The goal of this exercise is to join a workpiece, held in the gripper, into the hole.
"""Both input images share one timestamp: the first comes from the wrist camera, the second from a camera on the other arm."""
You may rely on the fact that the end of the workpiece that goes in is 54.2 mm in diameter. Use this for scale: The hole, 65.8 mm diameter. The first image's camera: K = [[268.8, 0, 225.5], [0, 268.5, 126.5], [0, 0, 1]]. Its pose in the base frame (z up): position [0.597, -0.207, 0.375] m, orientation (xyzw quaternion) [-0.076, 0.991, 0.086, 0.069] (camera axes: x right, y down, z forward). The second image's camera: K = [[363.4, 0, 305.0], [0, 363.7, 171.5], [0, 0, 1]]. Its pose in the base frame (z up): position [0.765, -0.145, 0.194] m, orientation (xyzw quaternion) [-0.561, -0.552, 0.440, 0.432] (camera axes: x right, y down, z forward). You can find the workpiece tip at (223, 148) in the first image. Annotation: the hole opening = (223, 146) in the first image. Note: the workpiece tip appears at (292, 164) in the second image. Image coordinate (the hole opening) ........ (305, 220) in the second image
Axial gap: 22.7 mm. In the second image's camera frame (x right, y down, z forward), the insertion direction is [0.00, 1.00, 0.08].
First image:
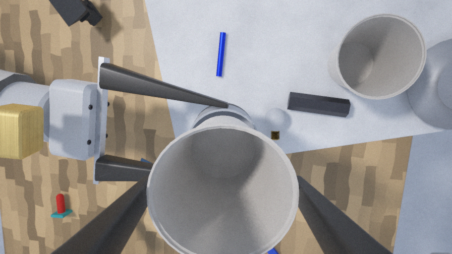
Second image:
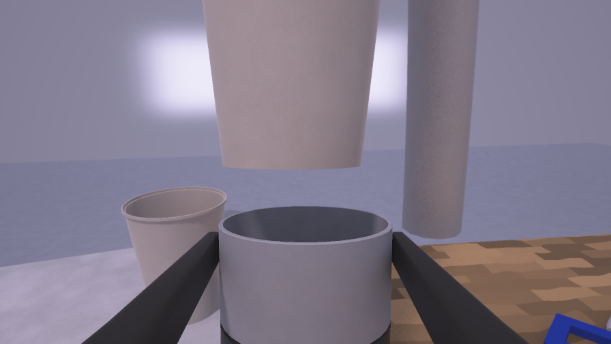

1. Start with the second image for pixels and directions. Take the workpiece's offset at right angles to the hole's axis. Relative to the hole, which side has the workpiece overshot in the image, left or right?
Left
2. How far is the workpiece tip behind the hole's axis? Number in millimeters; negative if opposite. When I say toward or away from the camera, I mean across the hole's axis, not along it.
-1
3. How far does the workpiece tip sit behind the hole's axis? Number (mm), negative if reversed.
-1
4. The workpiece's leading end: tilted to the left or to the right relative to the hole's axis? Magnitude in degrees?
0°
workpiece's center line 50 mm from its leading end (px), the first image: (223, 169)
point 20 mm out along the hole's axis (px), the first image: (223, 153)
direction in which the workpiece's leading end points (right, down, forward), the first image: [-0.01, -0.20, 0.98]
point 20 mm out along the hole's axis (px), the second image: (305, 171)
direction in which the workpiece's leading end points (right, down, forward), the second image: [0.00, 1.00, 0.08]
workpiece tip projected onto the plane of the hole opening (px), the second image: (292, 220)
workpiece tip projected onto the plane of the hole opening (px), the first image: (223, 141)
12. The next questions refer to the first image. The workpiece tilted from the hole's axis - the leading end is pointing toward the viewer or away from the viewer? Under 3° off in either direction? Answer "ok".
ok
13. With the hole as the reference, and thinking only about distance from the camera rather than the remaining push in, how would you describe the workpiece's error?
Closer to the camera than the target
